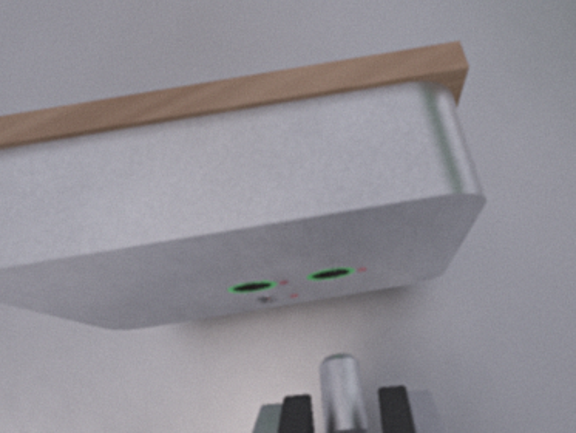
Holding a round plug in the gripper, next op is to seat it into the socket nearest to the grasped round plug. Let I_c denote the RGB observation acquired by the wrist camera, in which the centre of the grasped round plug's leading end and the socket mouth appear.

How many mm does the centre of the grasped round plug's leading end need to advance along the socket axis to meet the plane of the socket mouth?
16.5 mm
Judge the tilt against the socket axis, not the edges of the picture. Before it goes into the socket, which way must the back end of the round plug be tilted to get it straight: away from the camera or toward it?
The back end must be tilted 11.0° away from the camera.
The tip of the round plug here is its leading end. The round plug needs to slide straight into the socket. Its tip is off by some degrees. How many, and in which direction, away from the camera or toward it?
11.0 degrees, away from the camera.
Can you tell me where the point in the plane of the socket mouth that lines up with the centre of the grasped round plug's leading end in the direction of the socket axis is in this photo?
[326, 273]
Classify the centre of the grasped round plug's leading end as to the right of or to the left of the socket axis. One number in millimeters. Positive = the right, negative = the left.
-0.9
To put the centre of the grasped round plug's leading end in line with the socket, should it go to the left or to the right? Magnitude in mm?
Right, 0.9 mm
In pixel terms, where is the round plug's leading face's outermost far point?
[338, 361]
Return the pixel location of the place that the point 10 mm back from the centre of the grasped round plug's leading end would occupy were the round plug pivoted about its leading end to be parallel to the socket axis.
[346, 416]
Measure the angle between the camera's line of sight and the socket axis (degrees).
78.9 degrees
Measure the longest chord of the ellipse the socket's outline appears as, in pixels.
38 px
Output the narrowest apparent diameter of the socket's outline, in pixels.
8 px
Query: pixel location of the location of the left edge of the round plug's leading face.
[324, 359]
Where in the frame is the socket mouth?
[330, 274]
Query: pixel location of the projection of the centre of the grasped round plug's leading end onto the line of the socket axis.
[342, 357]
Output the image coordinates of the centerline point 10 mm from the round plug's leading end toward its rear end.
[344, 415]
